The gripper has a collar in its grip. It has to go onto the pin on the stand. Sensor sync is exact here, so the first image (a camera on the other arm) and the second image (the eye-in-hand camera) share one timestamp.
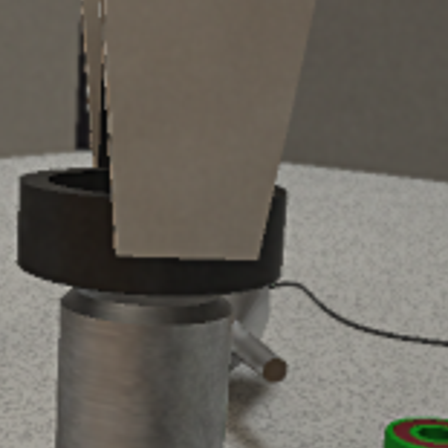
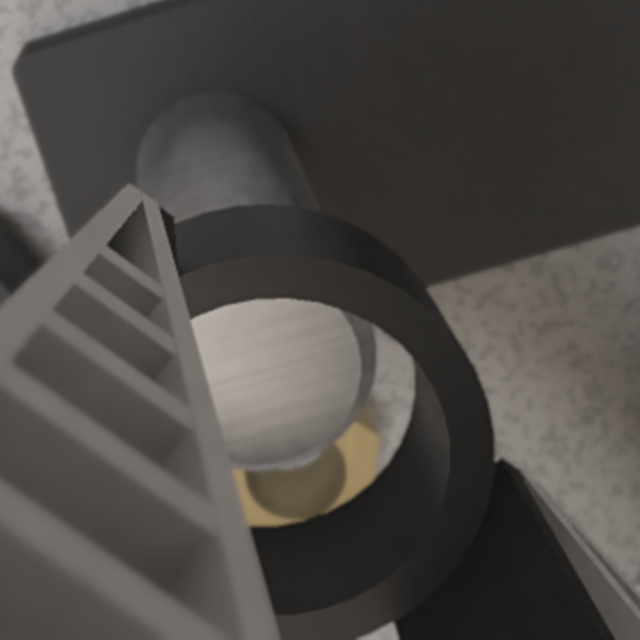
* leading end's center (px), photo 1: [149, 267]
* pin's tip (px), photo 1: [147, 289]
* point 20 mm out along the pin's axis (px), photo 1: [155, 144]
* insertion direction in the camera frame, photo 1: [-0.05, 0.98, 0.20]
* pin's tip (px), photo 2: [256, 370]
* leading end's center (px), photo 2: [260, 387]
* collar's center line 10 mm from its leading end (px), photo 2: [273, 449]
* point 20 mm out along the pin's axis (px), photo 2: [283, 501]
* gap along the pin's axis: 3.1 mm
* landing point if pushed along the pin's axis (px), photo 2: [256, 370]
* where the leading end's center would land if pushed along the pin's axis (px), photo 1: [147, 289]
